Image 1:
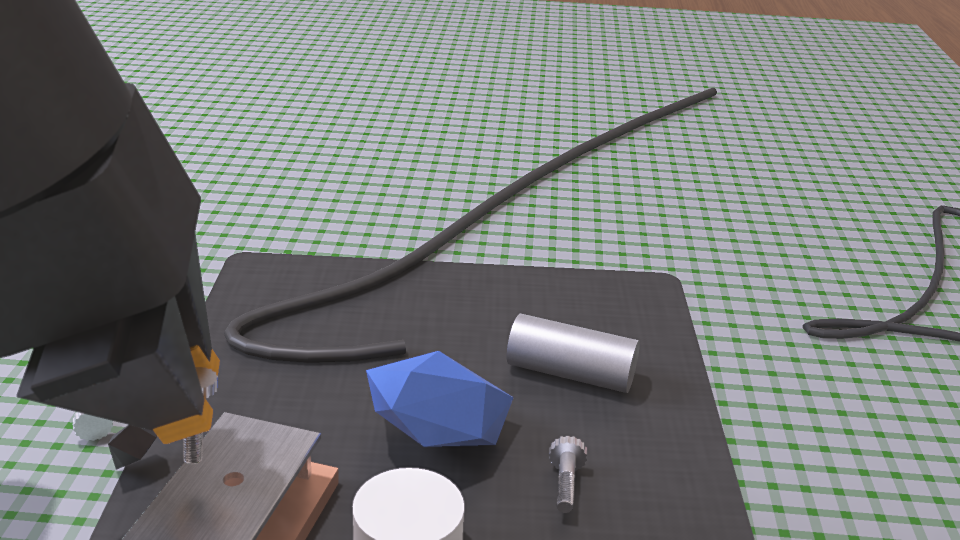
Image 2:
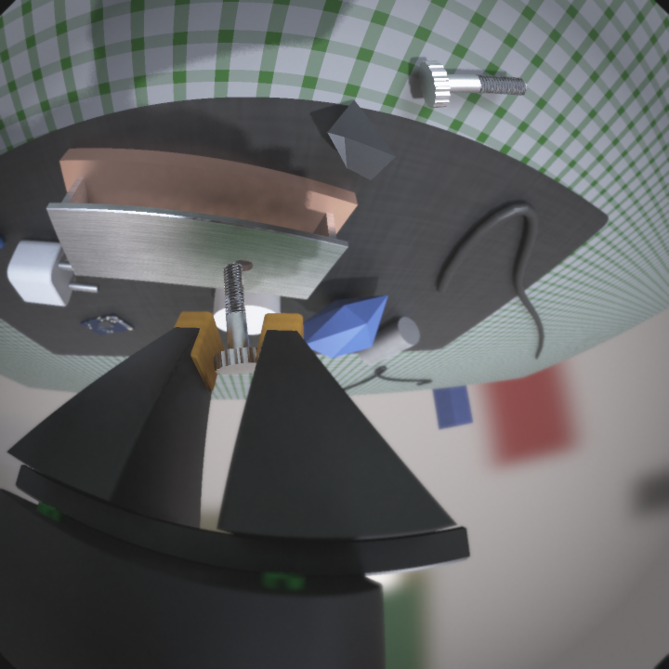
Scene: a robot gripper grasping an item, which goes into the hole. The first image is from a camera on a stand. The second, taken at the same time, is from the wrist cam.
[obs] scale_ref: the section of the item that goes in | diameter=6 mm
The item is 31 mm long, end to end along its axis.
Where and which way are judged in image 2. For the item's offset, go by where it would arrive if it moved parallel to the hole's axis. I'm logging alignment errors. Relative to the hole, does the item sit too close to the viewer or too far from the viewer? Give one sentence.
It sits too close to the viewer.

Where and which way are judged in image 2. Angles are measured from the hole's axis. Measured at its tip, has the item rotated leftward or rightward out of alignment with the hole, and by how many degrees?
Leftward, 7°

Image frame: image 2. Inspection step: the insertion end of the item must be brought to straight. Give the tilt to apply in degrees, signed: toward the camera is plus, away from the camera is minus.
-4°

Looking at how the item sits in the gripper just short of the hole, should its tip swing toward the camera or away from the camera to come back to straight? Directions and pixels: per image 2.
Its tip should swing 4° away from the camera.

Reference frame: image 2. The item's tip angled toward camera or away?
toward

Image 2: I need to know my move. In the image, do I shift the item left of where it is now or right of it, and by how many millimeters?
Right of it, 3.4 mm

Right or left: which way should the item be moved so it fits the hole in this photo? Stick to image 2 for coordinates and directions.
right

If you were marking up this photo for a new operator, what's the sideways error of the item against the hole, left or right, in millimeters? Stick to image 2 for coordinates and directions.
Left, 3.4 mm
